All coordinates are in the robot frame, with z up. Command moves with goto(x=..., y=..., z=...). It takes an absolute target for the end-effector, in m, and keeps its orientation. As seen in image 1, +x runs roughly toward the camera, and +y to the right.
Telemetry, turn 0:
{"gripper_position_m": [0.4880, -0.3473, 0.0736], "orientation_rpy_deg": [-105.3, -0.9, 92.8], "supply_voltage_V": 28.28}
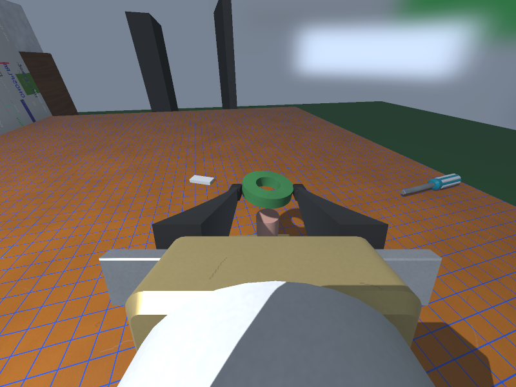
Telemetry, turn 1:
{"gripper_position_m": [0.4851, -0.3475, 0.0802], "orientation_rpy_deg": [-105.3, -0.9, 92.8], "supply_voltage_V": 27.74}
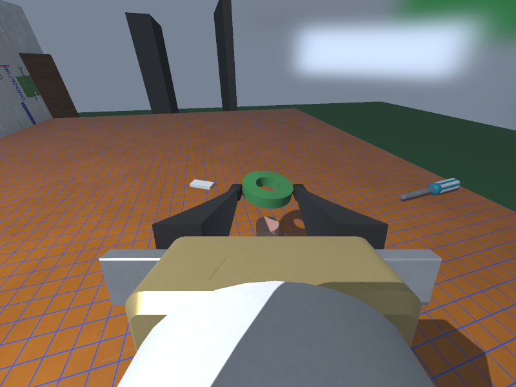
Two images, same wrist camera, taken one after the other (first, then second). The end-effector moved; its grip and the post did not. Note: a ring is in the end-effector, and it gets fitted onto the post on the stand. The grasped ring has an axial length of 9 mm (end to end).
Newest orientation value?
[-105.3, -0.9, 92.8]
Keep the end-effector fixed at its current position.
goto(x=0.4851, y=-0.3475, z=0.0802)
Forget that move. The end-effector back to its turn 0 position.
goto(x=0.4880, y=-0.3473, z=0.0736)
